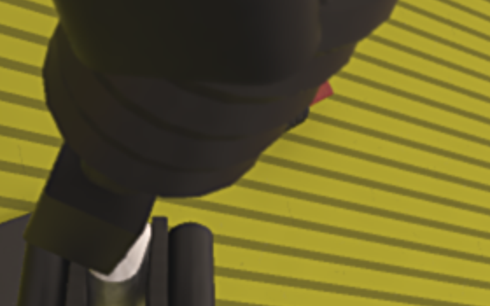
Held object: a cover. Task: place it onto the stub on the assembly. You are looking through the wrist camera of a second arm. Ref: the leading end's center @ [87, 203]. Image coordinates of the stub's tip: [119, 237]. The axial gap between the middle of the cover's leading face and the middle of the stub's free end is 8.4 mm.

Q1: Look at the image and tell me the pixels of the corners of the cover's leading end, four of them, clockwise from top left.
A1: [66, 132], [149, 169], [109, 279], [20, 240]
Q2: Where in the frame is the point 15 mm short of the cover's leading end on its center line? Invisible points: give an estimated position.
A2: [123, 143]
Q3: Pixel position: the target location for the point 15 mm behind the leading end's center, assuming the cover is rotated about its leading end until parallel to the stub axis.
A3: [85, 115]
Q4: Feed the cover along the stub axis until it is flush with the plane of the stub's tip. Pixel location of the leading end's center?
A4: [88, 244]
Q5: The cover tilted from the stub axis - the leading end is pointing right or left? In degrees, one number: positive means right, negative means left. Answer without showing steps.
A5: -15
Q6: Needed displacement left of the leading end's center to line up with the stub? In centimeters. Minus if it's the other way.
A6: -0.38
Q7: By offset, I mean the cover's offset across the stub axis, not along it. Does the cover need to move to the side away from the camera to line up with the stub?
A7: Yes
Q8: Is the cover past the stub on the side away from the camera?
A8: No
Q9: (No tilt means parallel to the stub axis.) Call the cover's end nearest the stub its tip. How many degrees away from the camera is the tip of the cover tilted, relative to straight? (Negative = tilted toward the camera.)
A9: 13°
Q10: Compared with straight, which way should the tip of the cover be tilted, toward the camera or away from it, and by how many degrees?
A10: Toward the camera, 13°
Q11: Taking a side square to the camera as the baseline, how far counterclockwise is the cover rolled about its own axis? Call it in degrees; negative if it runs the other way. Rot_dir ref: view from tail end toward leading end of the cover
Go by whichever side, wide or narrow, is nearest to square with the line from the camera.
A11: 8
